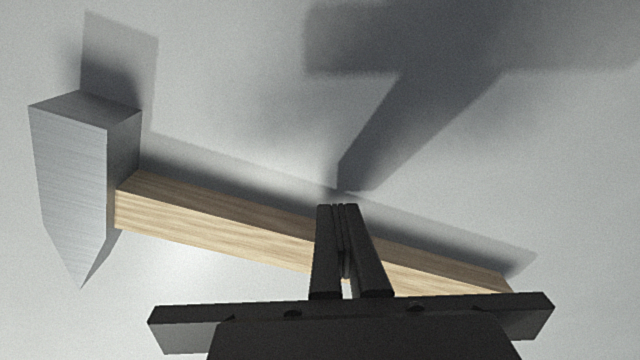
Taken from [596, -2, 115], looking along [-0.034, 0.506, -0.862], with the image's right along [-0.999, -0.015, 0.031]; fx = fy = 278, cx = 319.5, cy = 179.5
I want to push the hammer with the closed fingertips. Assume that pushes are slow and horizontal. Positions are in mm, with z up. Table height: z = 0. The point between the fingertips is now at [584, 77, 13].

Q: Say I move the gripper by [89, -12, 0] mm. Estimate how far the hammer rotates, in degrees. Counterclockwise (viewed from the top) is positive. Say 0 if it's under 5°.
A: -22

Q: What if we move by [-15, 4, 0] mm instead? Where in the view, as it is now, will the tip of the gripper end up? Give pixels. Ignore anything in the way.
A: [368, 223]

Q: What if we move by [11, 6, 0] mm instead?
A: [313, 227]

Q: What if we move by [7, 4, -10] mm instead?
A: [321, 210]

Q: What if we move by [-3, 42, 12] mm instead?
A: [340, 299]

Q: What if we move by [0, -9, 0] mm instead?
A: [338, 201]
